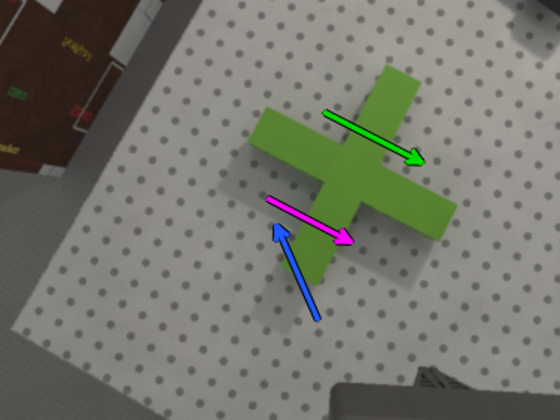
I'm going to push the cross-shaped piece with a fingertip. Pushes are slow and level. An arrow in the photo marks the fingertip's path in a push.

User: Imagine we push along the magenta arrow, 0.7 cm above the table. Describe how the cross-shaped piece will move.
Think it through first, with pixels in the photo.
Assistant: The push goes from [268, 198] to [349, 241].
In the photo, it goes mostly right.
The center of mass is at [351, 174].
The push's line passes below the center of mass.
Pushing right, below the center of mass, turns it counterclockwise.
Answer: It slides, and turns counterclockwise by about 30° (seen from above).
